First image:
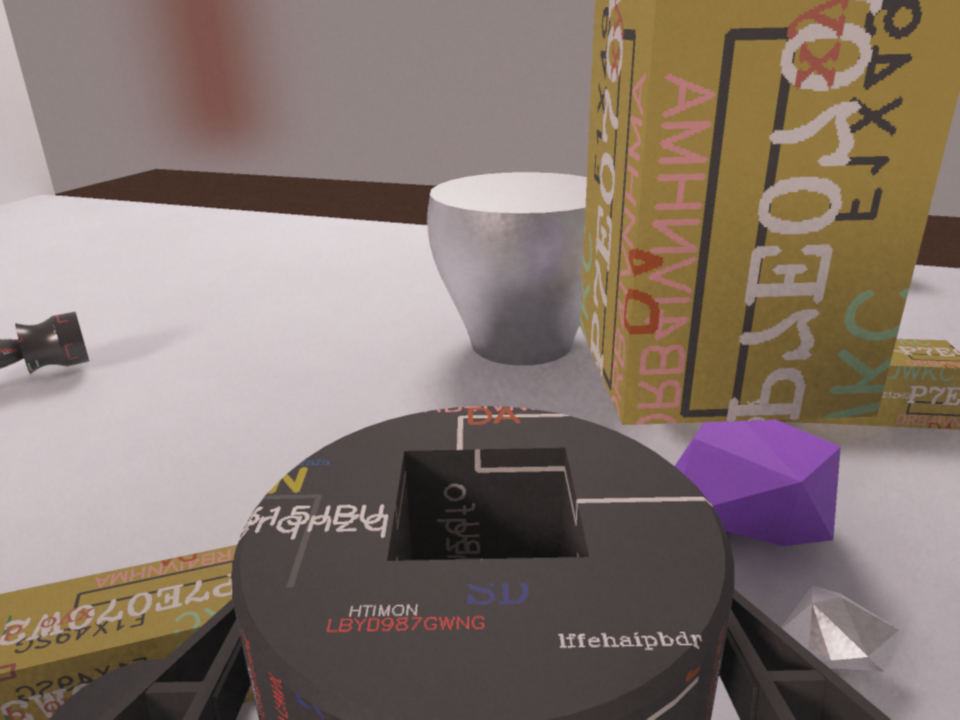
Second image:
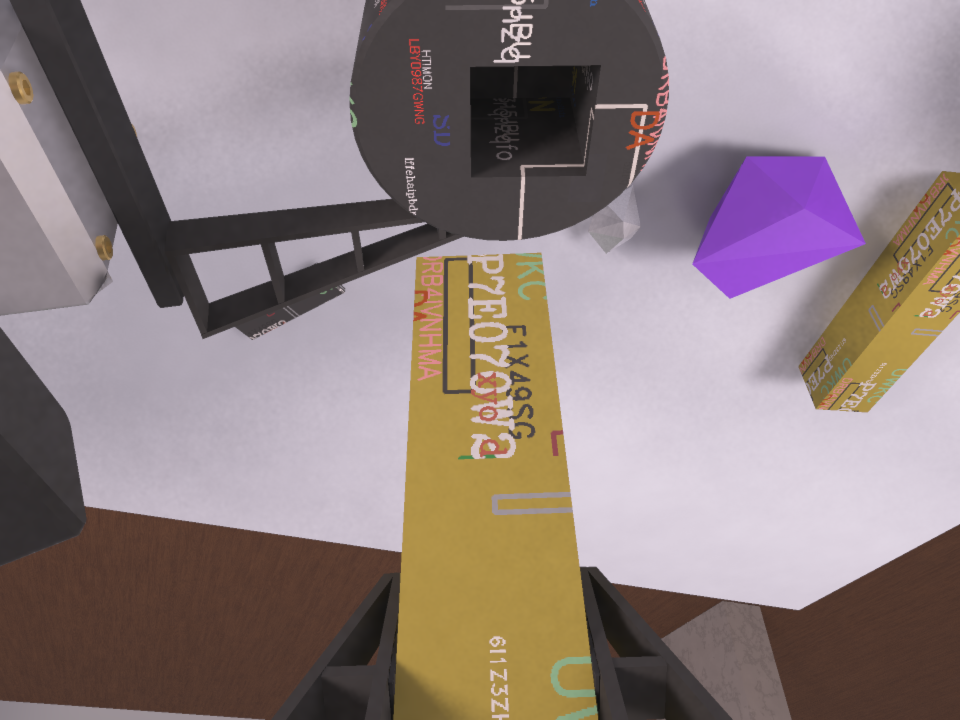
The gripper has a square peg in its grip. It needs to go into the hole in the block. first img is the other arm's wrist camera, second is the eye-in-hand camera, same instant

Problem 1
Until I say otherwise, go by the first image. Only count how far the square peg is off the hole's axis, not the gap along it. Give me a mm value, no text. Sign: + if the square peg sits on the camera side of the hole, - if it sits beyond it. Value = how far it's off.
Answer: 7
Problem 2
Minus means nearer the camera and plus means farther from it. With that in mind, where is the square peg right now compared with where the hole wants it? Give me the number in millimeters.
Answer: -7 mm
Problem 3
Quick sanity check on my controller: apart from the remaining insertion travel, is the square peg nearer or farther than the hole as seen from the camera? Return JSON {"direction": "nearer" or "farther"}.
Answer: {"direction": "nearer"}
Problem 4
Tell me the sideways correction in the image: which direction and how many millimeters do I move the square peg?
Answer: Left, 25 mm
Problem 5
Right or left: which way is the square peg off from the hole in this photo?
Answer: It's off to the right.
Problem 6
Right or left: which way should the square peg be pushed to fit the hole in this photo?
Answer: It should be pushed to the left.
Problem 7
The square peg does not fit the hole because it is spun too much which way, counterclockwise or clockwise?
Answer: counterclockwise
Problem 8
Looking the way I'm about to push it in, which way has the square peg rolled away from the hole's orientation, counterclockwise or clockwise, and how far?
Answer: Counterclockwise, 1.6°.
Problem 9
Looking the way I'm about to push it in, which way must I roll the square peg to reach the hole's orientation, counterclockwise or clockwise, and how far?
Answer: Clockwise, 1.6°.
